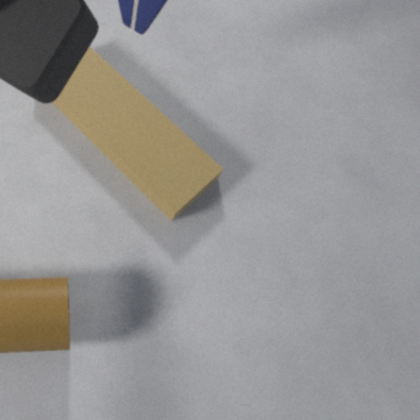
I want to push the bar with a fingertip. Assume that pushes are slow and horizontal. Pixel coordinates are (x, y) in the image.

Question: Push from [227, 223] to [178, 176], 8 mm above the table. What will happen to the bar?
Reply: It slides along with almost no turn.
